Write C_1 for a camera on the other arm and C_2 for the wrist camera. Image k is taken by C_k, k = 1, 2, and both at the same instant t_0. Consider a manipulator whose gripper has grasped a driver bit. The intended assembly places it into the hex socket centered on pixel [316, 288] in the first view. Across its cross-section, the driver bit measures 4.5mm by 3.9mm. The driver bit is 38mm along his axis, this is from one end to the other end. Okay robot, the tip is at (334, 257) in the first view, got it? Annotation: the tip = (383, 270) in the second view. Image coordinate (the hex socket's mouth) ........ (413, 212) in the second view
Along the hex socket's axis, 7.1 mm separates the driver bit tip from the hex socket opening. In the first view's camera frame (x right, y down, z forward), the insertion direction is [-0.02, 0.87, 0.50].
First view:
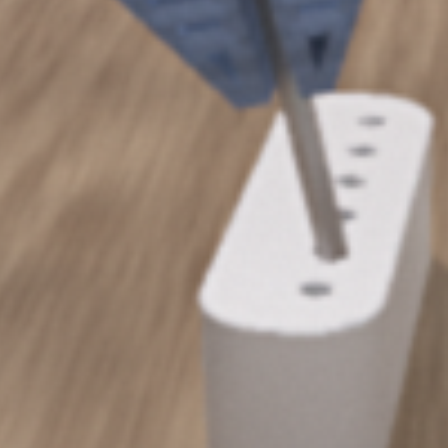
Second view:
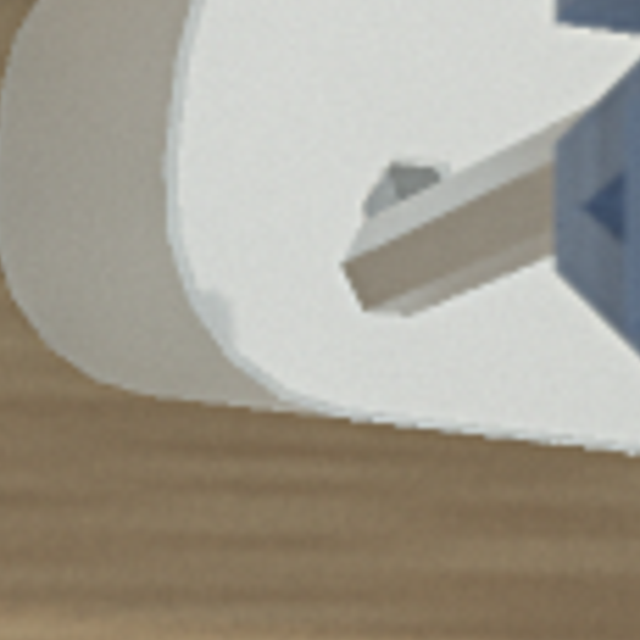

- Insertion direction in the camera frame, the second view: [-0.35, -0.21, 0.91]
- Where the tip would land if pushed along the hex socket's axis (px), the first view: (335, 305)
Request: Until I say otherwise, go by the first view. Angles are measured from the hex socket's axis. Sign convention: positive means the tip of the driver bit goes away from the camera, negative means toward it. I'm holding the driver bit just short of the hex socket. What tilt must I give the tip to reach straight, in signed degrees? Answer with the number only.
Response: 2
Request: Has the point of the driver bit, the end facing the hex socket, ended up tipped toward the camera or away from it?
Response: Toward the camera
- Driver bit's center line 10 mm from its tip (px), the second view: (504, 214)
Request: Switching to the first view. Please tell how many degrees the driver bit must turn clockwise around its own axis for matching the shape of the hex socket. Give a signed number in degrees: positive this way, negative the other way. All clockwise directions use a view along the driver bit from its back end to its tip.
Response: 2
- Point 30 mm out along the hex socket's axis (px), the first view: (313, 78)
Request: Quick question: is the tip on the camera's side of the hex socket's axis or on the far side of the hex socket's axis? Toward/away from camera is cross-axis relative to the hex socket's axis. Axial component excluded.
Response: Camera's side
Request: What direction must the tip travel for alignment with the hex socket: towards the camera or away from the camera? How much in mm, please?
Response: 5 mm away
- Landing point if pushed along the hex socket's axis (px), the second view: (313, 271)
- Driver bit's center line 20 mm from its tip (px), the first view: (300, 116)
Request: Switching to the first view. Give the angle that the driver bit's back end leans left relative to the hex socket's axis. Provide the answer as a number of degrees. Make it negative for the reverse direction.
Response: 12
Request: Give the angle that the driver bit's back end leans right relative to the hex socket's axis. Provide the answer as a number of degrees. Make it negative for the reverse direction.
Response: -12
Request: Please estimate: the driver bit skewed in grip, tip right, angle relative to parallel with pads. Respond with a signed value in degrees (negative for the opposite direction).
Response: 0
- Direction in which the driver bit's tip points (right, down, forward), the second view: [-0.37, 0.00, 0.93]
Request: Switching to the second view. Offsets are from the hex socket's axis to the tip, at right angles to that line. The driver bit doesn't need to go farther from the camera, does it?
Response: Yes, it does.
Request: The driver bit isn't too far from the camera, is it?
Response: No, it isn't.
